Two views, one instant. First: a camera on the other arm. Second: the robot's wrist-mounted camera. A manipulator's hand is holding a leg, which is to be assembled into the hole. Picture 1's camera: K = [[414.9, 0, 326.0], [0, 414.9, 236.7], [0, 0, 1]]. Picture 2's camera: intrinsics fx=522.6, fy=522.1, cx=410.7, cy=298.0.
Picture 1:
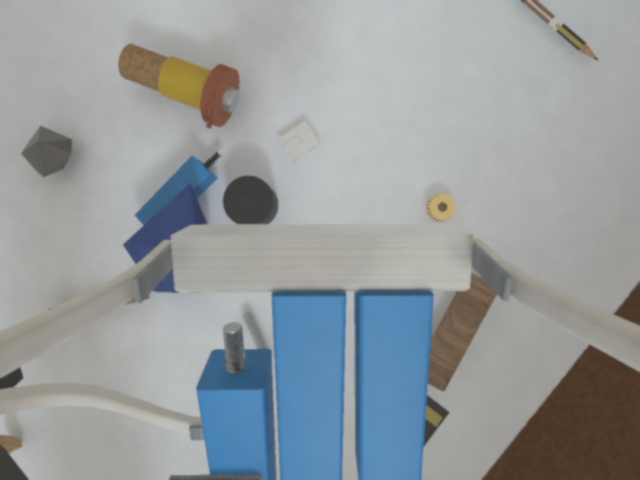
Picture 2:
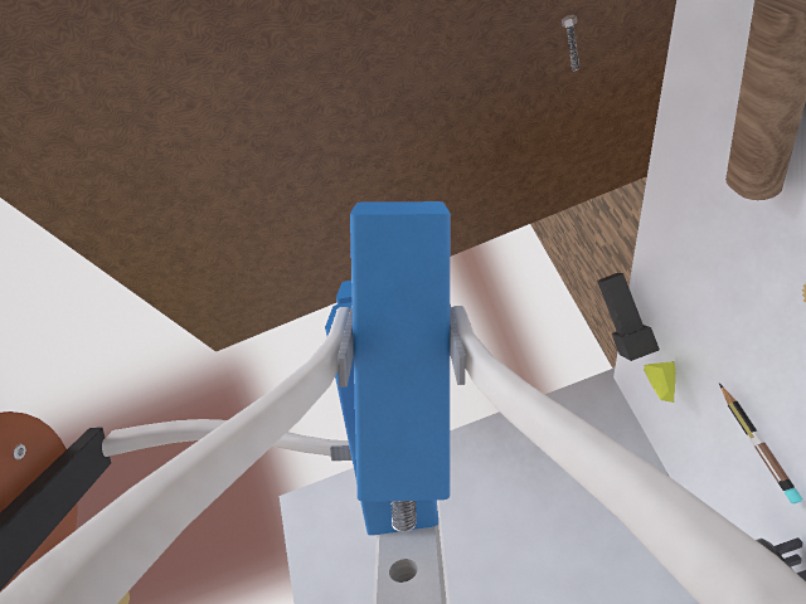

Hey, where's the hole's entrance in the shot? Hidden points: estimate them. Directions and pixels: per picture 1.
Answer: [228, 285]
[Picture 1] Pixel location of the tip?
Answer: [232, 326]
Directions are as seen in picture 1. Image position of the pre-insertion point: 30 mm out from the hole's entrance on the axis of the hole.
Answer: [233, 381]
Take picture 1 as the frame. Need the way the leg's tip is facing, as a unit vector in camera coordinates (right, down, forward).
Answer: [0.00, -0.94, -0.34]
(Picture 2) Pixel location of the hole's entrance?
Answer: [403, 570]
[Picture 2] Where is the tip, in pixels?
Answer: [403, 523]
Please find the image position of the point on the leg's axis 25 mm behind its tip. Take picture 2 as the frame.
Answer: [402, 432]
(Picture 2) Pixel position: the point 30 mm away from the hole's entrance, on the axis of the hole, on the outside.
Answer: [382, 468]
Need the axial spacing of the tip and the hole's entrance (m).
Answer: 0.014
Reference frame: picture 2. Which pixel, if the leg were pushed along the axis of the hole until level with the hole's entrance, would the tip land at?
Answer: [412, 568]
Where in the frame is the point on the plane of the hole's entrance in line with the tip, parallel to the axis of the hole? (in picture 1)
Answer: [230, 282]
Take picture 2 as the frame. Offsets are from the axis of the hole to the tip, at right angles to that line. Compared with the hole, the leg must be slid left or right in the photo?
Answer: Left
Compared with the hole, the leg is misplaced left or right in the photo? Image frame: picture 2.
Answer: Right
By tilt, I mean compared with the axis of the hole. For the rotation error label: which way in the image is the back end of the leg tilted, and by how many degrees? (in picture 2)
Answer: Right, 9°
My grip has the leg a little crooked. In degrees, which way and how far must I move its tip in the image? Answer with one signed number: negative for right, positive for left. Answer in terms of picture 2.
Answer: -9°
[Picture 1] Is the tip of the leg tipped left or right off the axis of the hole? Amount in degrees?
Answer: 2° left
